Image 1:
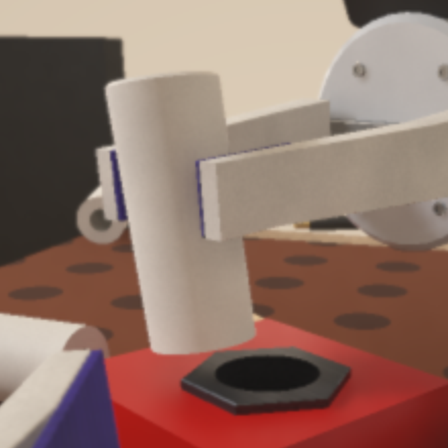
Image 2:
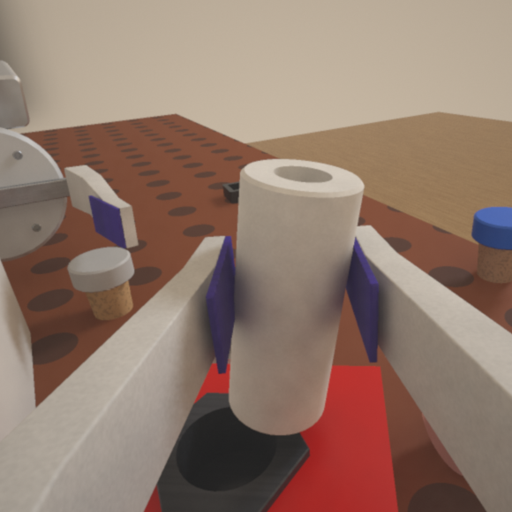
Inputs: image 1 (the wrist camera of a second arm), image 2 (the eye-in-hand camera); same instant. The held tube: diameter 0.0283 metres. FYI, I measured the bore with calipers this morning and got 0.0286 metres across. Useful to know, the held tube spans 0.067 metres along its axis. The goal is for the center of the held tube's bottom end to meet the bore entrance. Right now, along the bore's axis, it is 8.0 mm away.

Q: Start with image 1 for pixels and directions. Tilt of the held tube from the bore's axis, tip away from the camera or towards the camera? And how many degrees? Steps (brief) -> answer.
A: If it were straight, the held tube would be seen about 72° from end-on
It's seen about 78° from end-on
Its tail end leans 78 - 72 = 6° away from the camera, so its tip points towards the camera
=> towards, 6°
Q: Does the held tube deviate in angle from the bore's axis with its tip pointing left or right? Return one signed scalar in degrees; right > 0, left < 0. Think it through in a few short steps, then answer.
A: Tip at (203, 340)
50 mm back along its center line: (173, 149)
If it were straight, that would be at (196, 148)
The difference has a component of 24.7 px left
At about 4.03 px/mm, that's 24.7 / 4.03 = 6.1 mm
Its tail end leans asin(6.1 / 50) = 7° that way, so its tip points right
=> +7
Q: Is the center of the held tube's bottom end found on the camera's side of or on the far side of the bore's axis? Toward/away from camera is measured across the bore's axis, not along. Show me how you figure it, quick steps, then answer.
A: Image 1: tip at (203, 340), bore at (267, 372)
Image 2: tip at (277, 396), bore at (227, 444)
Let g be the gap along the axis, d the offset away from image 1's camera, and s the offset to the right in image 1
s ≈ -17.0 mm
In image 1 it looks 8.6 mm out along the axis: 0.94 g + 0.35 d + 0.01 s = 8.6
In image 2 it looks 9.1 mm out along the axis: 0.66 g - 0.65 d - 0.38 s = 9.1
Solving: g = 7.9 mm, d = 3.9 mm
=> far side
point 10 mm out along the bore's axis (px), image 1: (267, 337)
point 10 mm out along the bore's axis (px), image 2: (222, 419)
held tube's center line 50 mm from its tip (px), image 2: (295, 241)
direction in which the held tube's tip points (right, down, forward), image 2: [-0.10, 0.89, 0.44]
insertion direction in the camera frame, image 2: [0.06, 0.89, 0.45]
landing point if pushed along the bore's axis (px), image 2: (279, 416)
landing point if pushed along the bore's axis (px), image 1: (204, 368)
